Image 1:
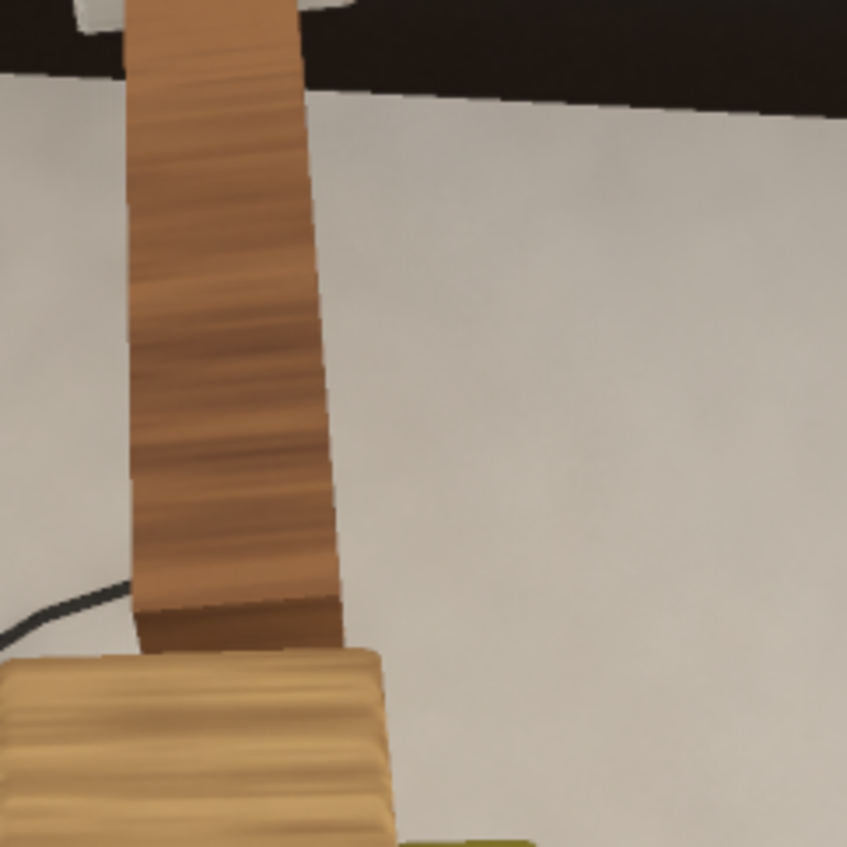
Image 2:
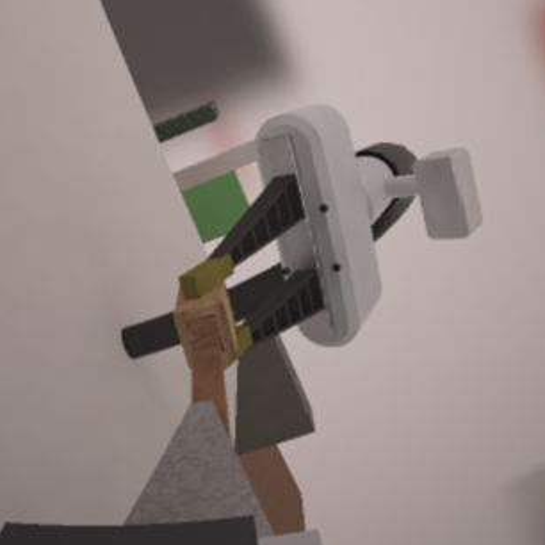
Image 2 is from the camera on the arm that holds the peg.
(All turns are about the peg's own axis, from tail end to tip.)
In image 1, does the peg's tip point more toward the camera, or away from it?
Toward

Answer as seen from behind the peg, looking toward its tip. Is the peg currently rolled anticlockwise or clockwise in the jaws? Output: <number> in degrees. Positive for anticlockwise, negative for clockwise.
0
